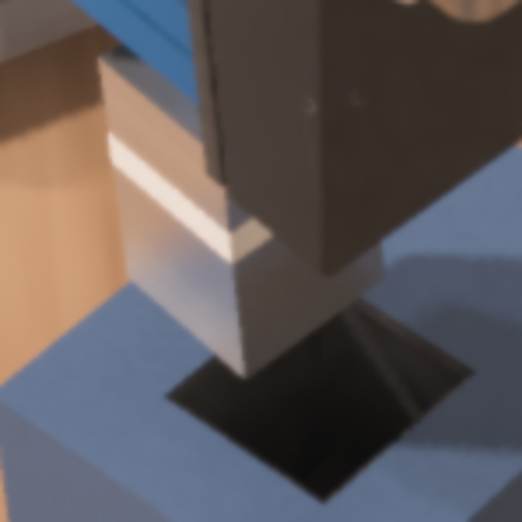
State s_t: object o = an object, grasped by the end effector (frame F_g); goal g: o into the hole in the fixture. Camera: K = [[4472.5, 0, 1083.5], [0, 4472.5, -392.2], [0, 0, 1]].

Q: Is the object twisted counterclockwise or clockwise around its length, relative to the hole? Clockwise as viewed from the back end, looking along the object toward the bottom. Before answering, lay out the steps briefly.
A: Across its bottom, its midline runs from x=189, y=330 to x=322, y=236
Matched to the hole, that would run from x=196, y=335 to x=316, y=232
So it's rolled about 6° clockwise
Answer: clockwise
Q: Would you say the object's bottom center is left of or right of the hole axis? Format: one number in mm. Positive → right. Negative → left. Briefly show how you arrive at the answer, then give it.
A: Bottom at x=257, y=283, hole at x=320, y=384
Gap along the axis ≈ 5.5 mm
Pushed straight in, it lands at x=262, y=344
Its miss has a component of 55.2 px left
Scale that way ≈ 16.81 px/mm
Offset = 55.2 / 16.81 = 3.3 mm
Answer: -3.3
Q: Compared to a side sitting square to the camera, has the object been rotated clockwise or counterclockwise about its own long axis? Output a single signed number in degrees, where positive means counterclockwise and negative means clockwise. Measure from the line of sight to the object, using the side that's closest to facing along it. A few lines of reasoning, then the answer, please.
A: Across its bottom, its midline runs from x=189, y=330 to x=322, y=236
Square to the camera, that would run from x=170, y=294 to x=343, y=272
So it's rolled about 35° counterclockwise
Answer: 35
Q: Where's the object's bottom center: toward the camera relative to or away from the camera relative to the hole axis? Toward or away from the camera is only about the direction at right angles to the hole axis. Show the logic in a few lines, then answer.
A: Bottom at x=257, y=283, hole at x=320, y=384
Gap along the axis ≈ 5.5 mm
Pushed straight in, it lands at x=262, y=344
Its miss has a component of 45.8 px away from the camera
Scale that way ≈ 12.56 px/mm
Offset = 45.8 / 12.56 = 3.6 mm
Answer: away
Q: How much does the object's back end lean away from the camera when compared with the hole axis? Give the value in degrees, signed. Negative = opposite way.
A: -2
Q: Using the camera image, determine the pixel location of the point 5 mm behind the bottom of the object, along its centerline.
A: x=251, y=229
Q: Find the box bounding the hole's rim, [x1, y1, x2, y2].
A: [174, 276, 465, 497]
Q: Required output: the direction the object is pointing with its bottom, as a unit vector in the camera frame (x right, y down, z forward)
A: [-0.06, 0.74, 0.67]
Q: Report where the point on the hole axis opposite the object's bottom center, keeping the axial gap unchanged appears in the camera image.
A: x=316, y=323
